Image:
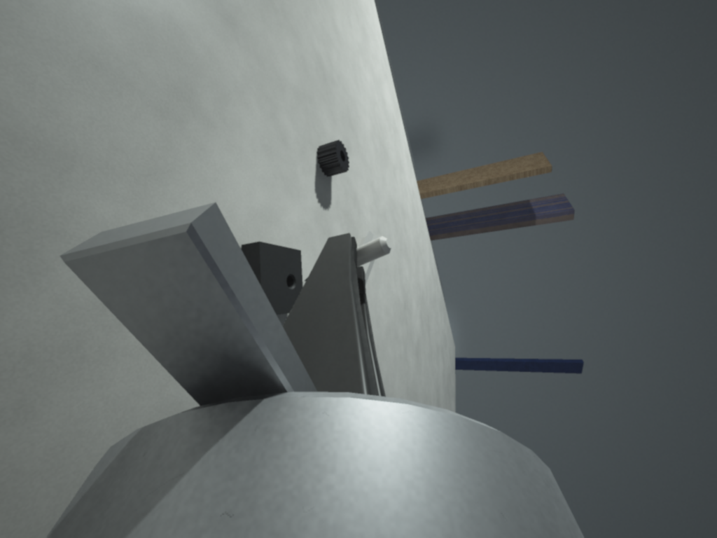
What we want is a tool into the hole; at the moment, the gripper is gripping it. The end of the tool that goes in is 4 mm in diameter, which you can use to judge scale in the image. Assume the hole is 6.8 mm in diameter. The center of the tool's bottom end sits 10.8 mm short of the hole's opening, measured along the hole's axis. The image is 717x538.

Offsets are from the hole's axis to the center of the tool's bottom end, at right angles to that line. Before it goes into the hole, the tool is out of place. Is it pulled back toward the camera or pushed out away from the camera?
Pulled back
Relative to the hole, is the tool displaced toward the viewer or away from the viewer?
Toward the viewer
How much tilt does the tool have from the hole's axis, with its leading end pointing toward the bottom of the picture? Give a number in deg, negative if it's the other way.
+13
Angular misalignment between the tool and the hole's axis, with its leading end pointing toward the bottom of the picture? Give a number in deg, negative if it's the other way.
+13
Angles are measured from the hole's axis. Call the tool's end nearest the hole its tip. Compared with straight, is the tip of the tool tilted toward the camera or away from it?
The tip is tilted 10° away from the camera.
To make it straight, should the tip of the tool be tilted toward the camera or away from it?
The tip should be tilted 10° toward the camera.
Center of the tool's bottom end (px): (304, 280)
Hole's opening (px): (291, 281)
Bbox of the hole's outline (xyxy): [287, 275, 295, 287]
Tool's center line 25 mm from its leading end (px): (339, 265)
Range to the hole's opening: 16.4 cm
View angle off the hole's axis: 53°
